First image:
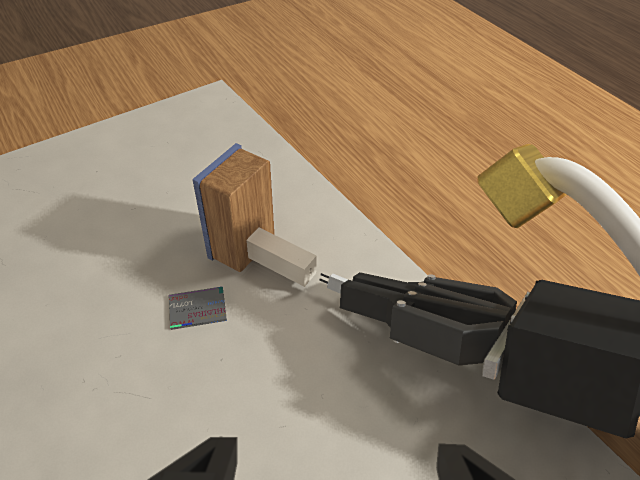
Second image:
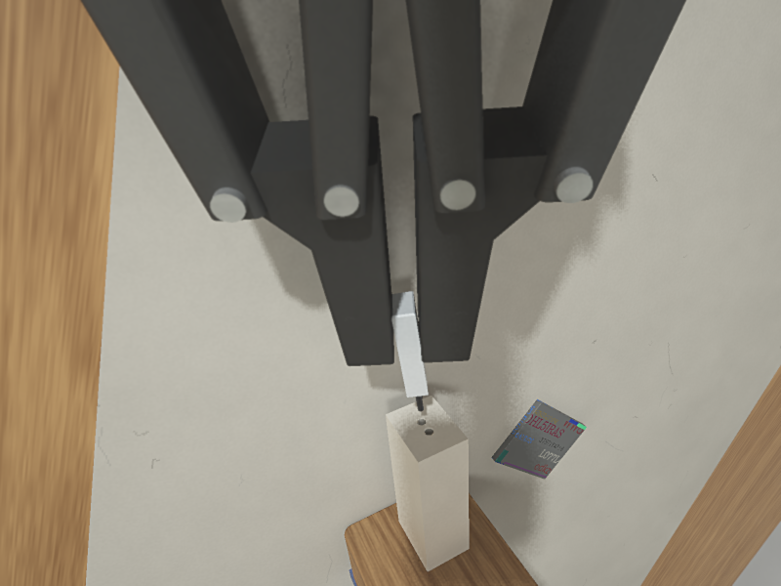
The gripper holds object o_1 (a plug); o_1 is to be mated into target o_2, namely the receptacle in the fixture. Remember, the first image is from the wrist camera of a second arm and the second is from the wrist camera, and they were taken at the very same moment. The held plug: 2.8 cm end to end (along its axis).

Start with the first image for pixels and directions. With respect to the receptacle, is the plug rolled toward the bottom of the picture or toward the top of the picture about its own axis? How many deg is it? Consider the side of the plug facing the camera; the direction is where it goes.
26 deg up
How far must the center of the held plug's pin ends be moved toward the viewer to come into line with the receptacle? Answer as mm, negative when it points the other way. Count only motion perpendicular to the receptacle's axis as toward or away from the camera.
1.0
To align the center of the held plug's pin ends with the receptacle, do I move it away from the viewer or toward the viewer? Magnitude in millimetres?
1.0 mm toward
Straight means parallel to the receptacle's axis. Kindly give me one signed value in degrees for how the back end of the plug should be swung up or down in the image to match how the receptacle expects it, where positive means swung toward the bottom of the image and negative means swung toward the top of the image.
+4°
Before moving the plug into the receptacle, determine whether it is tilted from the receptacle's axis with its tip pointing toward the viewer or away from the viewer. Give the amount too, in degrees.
2 deg toward
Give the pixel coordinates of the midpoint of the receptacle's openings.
(310, 271)
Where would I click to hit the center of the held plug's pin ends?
(320, 276)
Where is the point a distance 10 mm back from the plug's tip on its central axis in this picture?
(335, 283)
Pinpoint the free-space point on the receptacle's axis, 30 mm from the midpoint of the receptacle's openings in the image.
(354, 293)
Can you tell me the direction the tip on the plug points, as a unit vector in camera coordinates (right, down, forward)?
[-0.89, -0.34, 0.31]
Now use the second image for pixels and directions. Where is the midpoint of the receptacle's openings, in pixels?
(425, 426)
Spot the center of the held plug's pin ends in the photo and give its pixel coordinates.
(420, 403)
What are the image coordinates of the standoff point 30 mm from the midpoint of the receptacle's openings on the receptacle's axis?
(417, 318)
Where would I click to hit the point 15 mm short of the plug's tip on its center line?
(411, 353)
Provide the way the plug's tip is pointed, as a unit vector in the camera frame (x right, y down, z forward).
[0.16, 0.82, 0.55]
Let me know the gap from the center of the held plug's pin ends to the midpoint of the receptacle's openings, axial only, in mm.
6.5
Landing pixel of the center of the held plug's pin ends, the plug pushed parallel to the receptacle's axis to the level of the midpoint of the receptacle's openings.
(421, 424)
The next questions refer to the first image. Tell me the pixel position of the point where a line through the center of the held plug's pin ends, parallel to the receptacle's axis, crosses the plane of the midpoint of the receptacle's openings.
(310, 272)
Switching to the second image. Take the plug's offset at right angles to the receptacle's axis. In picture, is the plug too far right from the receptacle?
No
